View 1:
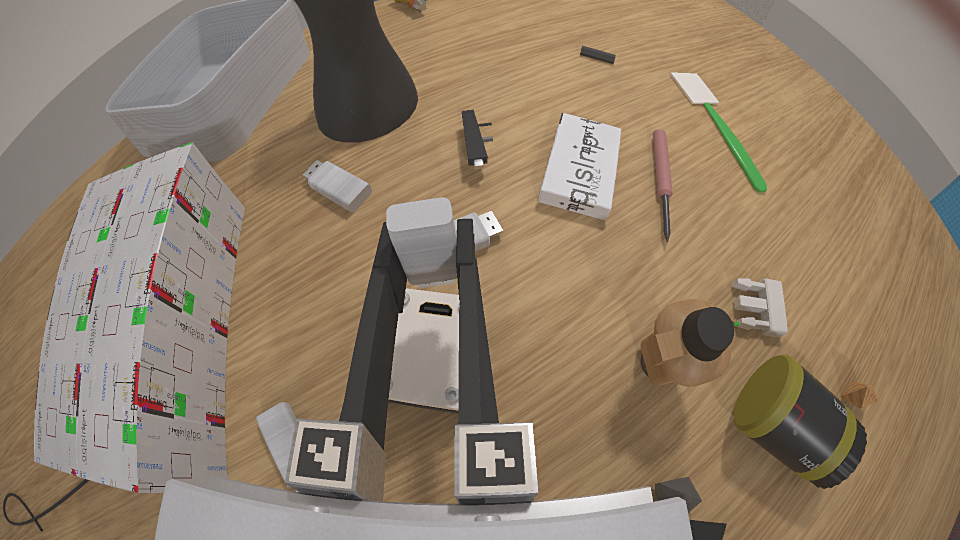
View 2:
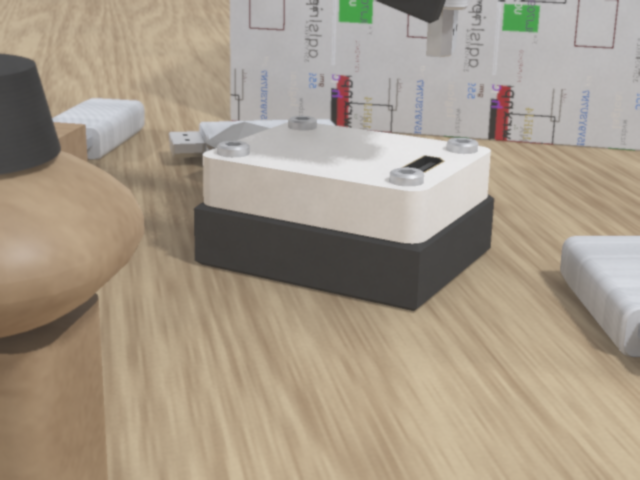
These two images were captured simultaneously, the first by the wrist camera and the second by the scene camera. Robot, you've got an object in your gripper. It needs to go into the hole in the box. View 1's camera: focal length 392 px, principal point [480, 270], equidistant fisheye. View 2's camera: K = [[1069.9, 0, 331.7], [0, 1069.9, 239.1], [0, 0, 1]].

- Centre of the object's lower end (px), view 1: [436, 280]
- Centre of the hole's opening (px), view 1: [436, 308]
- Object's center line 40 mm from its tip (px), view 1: [422, 227]
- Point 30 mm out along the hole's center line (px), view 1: [427, 281]
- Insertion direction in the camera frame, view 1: [0.01, 0.42, 0.91]
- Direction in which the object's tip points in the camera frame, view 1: [0.01, 0.42, 0.91]
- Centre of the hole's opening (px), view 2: [422, 165]
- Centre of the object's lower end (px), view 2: [441, 51]
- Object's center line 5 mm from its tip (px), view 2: [443, 25]
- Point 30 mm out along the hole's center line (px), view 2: [430, 14]
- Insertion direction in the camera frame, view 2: [-0.02, 0.95, 0.33]
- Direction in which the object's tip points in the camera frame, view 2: [-0.02, 0.95, 0.33]
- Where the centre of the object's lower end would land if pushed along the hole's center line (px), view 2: [435, 170]
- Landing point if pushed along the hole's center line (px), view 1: [442, 301]
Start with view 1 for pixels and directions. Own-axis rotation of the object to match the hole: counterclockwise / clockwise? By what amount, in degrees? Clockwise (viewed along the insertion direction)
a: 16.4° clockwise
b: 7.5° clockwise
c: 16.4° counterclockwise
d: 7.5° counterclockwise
a
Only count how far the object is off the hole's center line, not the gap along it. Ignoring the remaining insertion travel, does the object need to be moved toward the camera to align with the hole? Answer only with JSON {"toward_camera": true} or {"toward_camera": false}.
{"toward_camera": true}
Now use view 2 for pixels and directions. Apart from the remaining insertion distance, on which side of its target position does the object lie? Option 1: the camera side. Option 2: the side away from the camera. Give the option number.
1
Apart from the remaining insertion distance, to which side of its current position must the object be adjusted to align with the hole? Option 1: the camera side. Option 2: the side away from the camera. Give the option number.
2
